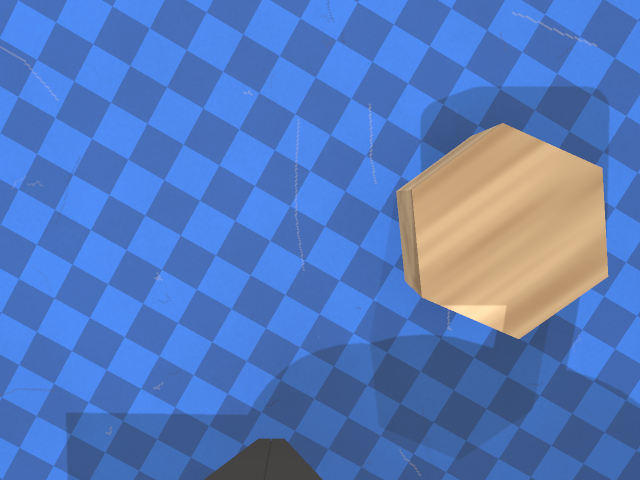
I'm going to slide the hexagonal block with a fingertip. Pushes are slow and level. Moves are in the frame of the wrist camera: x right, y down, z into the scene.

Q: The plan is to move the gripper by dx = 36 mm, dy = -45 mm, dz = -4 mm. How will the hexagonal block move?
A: It slides, and turns clockwise by about 10° (seen from above).

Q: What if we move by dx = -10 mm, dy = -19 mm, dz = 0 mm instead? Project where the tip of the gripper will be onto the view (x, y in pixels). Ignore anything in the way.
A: (229, 365)

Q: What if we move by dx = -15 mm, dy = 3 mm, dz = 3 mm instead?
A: (210, 460)

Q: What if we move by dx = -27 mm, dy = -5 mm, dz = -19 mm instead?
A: (116, 472)

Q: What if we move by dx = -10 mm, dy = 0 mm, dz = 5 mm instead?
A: (234, 440)

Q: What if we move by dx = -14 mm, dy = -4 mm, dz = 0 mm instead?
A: (209, 433)
